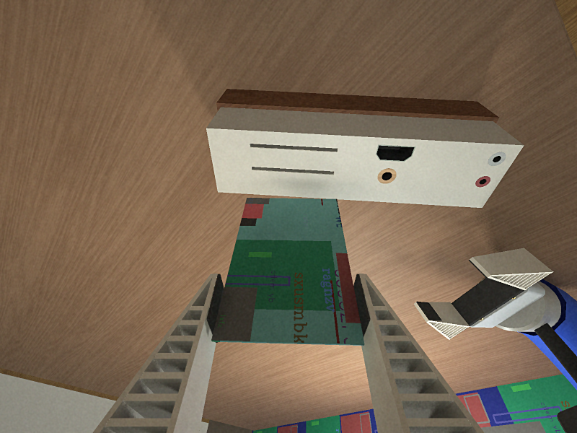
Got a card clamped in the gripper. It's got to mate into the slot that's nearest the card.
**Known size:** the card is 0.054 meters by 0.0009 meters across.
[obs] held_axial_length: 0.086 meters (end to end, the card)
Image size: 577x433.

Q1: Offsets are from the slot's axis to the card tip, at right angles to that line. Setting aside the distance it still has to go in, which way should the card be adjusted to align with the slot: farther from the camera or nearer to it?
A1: Nearer

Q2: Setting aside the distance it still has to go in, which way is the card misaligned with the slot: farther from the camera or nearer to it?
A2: Farther

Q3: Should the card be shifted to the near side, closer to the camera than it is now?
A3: Yes

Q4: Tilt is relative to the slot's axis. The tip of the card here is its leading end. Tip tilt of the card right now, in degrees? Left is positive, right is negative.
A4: +1.8°

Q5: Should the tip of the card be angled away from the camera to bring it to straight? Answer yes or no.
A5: no

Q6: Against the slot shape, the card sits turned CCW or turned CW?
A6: CCW

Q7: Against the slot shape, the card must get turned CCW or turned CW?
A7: CW

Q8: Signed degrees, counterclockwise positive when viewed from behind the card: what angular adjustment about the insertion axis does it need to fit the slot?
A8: -1.9
